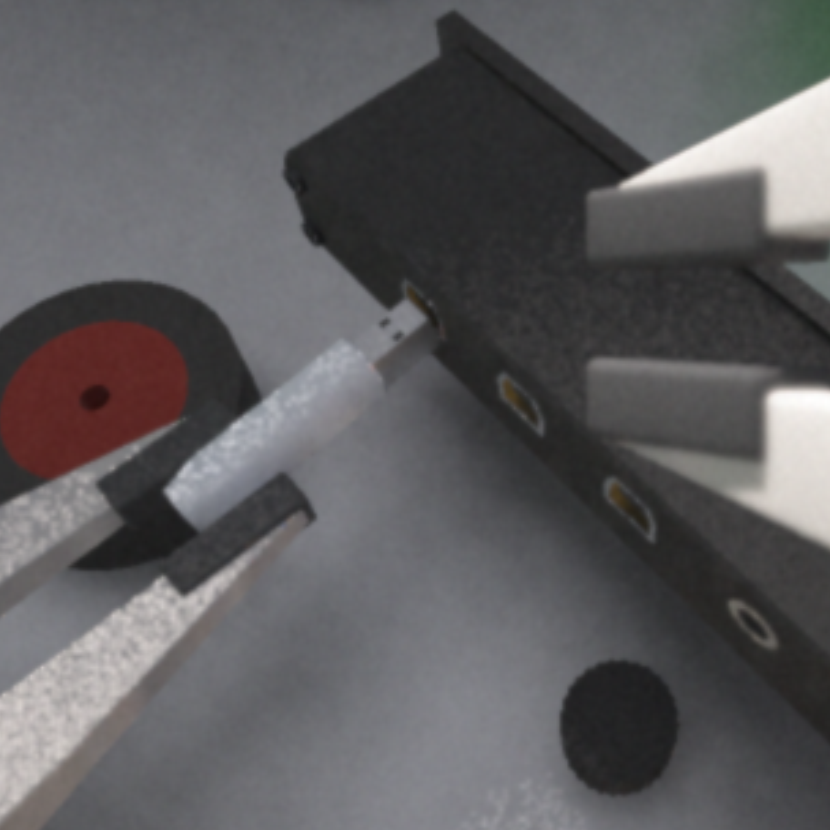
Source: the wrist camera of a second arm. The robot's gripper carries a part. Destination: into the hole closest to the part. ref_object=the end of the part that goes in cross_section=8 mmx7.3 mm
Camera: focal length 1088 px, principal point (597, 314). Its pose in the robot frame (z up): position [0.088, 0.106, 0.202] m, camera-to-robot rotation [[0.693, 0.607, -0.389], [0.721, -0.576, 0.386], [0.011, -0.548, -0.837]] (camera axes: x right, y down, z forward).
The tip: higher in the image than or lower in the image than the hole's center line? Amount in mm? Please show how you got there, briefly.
Tip at (423, 318), hole at (422, 307)
Gap along the axis ≈ 0.6 mm
Pushed straight in, it lands at (425, 316)
Its miss has a component of 8.4 px down in the image
Scale that way ≈ 6.01 px/mm
Offset = 8.4 / 6.01 = 1.4 mm
Final answer: 1.4 mm lower
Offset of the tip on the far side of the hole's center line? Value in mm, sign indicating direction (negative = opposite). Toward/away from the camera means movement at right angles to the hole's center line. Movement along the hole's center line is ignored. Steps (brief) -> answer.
Tip at (423, 318), hole at (422, 307)
Gap along the axis ≈ 0.6 mm
Pushed straight in, it lands at (425, 316)
Its miss has a component of 2.6 px away from the camera
Scale that way ≈ 1.63 px/mm
Offset = 2.6 / 1.63 = 1.6 mm
Final answer: +1.6
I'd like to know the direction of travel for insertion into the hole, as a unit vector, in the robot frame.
[0.00, 1.00, 0.00]
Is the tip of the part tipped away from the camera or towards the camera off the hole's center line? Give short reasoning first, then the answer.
If it were straight, the part would be seen about 75° from end-on
It's seen about 81° from end-on
Its back end leans 81 - 75 = 6° away from the camera, so its tip points towards the camera
Final answer: Towards
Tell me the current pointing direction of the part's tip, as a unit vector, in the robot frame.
[0.01, 0.99, 0.11]
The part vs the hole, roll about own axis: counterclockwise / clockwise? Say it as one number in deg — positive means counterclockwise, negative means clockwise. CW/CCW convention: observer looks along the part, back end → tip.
0
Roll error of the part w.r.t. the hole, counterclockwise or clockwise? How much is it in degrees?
0°
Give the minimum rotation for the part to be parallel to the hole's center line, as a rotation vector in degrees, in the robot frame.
[-7, 0, 1]
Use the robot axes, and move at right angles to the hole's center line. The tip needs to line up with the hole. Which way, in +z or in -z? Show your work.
Move down in the image ≈ -1.4 mm, along [0.86, 0.00, -0.51]
Move away from the camera ≈ -1.6 mm, along [-0.51, 0.00, -0.86]
z: -1.4 × -0.51 + -1.6 × -0.86 = 2.1 mm
Final answer: +z
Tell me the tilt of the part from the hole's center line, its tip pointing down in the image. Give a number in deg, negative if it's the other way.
-3
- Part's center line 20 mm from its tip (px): (328, 395)
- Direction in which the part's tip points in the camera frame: [0.73, -0.63, 0.28]
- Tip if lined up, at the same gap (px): (420, 309)
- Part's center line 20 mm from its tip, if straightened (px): (325, 390)
